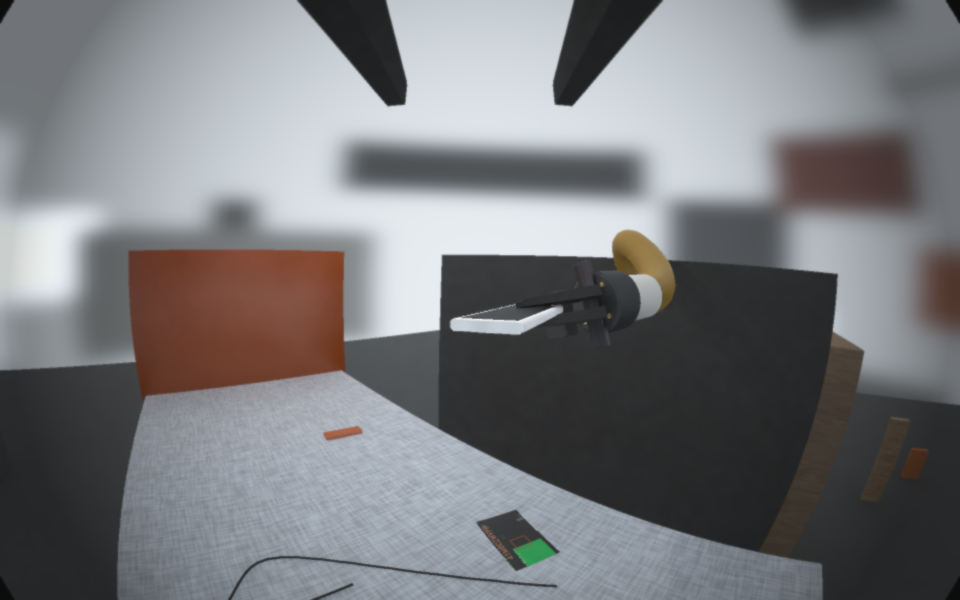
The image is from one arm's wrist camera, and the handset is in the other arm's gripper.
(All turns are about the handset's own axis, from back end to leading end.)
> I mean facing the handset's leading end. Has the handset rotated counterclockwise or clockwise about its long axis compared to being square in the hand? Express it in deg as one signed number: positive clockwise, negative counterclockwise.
15
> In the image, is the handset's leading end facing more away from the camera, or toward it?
Toward
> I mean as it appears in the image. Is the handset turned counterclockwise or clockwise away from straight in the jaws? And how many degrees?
Clockwise, 15 deg
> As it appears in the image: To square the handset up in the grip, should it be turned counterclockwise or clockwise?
Counterclockwise
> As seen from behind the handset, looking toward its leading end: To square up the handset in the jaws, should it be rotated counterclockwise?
No
